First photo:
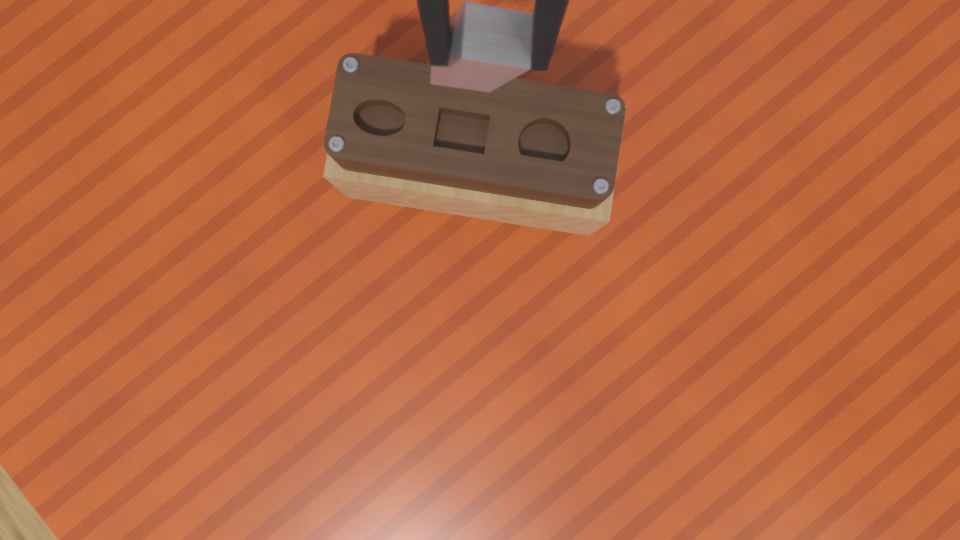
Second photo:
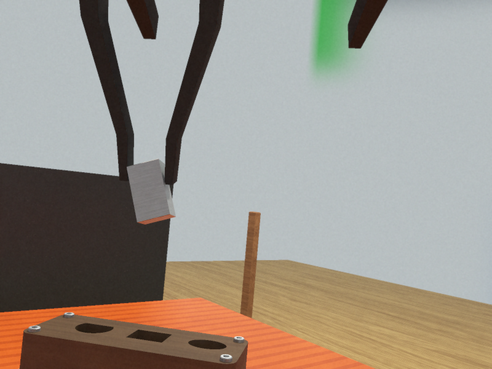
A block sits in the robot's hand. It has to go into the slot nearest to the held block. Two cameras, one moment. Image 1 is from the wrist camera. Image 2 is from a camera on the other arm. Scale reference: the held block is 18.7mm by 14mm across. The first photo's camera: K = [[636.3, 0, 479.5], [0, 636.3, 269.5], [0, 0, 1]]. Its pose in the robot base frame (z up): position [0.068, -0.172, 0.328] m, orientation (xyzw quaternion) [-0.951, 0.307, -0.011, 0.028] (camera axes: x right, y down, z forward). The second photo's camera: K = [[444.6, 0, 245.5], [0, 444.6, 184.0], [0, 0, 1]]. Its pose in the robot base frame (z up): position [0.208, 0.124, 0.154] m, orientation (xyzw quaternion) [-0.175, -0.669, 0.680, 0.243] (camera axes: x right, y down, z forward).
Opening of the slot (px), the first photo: [461, 130]
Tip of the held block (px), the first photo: [461, 64]
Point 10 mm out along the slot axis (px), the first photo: [461, 123]
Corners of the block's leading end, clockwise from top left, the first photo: [432, 36], [492, 46], [489, 92], [429, 84]
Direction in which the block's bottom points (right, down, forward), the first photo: [-0.32, -0.08, 0.95]
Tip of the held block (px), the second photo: [157, 219]
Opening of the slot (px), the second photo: [149, 335]
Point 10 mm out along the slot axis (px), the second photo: [151, 317]
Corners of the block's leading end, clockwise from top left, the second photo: [137, 222], [170, 214], [175, 216], [144, 224]
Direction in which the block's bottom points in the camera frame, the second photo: [0.23, 0.96, -0.18]
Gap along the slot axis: 65.1 mm
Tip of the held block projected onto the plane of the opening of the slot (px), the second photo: [145, 336]
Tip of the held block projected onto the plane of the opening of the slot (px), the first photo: [465, 126]
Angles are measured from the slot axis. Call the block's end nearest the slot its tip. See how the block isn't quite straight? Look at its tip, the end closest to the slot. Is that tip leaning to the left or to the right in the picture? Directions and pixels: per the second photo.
Right
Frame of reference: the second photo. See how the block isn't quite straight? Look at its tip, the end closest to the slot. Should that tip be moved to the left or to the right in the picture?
Left
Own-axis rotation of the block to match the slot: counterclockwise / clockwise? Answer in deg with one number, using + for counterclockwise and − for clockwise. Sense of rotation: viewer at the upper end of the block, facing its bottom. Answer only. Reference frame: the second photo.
-6.5
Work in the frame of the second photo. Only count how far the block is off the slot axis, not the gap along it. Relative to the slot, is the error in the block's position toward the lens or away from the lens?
Toward the lens
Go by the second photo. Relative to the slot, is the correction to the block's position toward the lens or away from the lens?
Away from the lens
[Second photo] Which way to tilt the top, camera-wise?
Toward the camera.
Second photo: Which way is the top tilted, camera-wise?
Away from the camera.
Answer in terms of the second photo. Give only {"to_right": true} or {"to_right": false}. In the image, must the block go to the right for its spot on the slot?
{"to_right": true}
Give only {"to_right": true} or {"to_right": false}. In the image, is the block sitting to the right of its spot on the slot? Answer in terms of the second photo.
{"to_right": false}
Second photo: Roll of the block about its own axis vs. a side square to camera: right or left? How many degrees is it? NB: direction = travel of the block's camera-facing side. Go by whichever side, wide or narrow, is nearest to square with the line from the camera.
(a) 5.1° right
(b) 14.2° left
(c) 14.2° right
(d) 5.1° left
b
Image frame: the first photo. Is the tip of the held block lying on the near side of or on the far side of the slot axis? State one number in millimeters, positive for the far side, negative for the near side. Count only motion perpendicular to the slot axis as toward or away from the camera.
1.5
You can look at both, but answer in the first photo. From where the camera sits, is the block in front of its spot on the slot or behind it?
behind
